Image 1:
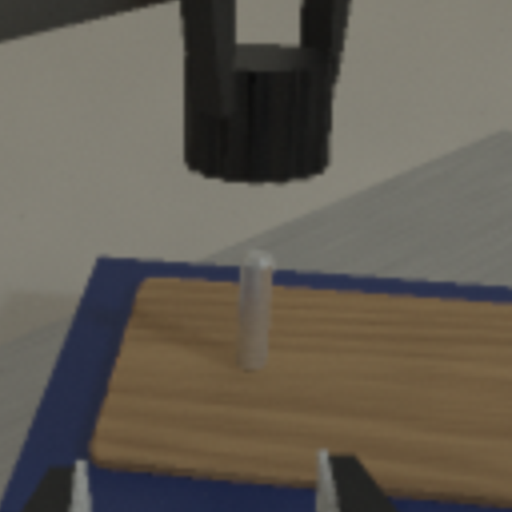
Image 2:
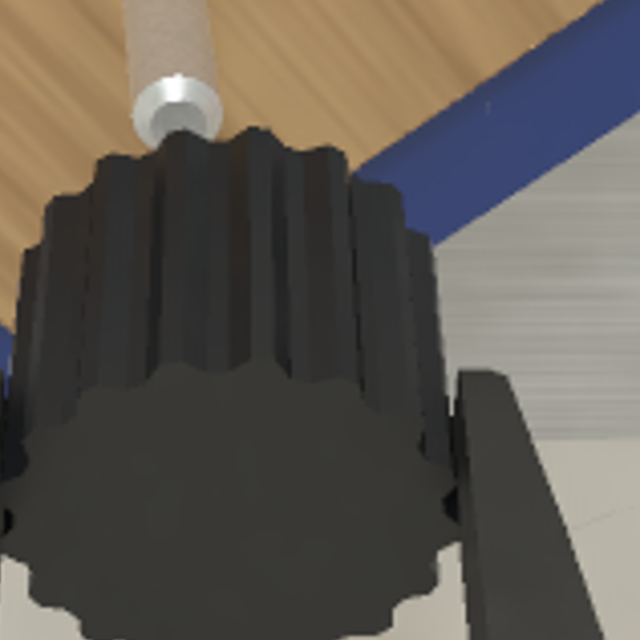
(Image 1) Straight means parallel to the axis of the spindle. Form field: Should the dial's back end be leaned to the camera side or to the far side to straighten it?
The back end should be leaned 7° to the camera side.
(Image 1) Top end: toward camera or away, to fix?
toward
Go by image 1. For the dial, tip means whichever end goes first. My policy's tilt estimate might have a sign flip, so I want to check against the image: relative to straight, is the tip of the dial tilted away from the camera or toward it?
The tip is tilted toward the camera.
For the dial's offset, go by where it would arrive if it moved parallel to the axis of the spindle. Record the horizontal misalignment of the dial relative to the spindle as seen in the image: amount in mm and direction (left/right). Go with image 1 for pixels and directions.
1.6 mm left
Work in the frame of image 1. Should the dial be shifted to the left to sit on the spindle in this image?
No
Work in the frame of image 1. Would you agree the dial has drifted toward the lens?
Yes
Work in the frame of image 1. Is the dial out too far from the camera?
No
